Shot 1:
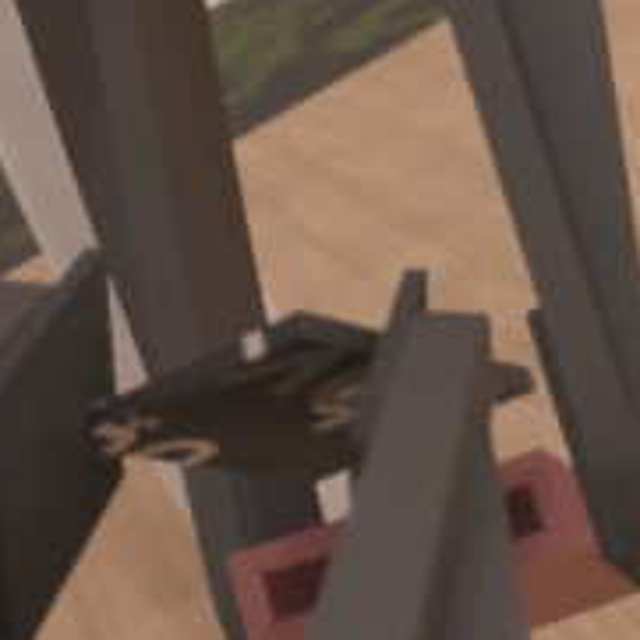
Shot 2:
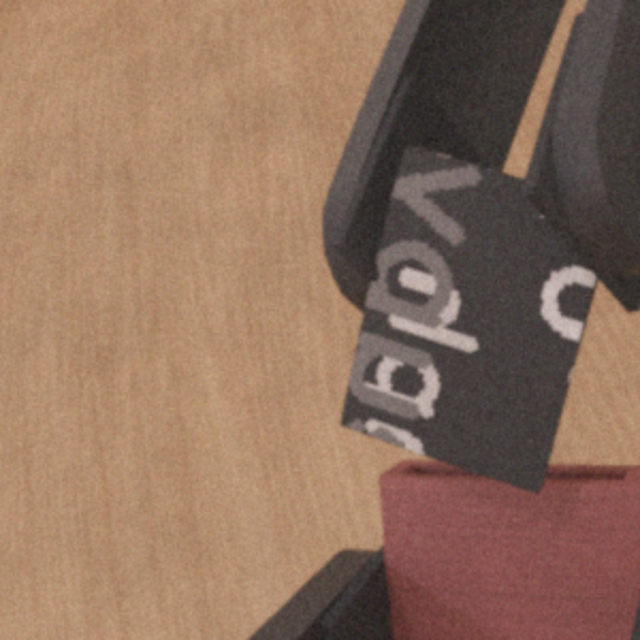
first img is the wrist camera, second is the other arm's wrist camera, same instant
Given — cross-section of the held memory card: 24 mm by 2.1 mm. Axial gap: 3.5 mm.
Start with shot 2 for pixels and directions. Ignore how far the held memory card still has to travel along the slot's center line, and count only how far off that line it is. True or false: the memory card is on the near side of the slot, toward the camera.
True

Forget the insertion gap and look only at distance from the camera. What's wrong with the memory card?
Too close to the camera.

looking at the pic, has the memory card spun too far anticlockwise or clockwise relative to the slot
clockwise

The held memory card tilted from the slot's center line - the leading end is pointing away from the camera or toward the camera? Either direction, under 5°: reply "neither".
Away

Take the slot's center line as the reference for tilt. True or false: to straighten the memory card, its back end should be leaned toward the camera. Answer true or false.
false

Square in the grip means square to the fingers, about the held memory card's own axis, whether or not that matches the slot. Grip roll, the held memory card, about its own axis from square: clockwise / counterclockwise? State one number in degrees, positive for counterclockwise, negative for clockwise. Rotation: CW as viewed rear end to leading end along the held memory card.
20.9
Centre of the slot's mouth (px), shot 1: (396, 554)
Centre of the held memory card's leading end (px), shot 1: (421, 428)
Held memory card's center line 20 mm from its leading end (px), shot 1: (278, 402)
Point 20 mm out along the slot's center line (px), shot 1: (315, 530)
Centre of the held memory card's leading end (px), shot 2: (438, 458)
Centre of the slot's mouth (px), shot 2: (515, 472)
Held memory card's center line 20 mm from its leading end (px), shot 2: (481, 284)
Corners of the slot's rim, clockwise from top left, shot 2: (404, 472), (416, 464), (627, 470), (622, 478)
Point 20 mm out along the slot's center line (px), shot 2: (510, 303)
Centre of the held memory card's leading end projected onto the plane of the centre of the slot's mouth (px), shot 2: (440, 489)
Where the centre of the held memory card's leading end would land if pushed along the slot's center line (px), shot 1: (433, 434)

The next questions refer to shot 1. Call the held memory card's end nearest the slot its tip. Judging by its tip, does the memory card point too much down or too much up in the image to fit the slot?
up
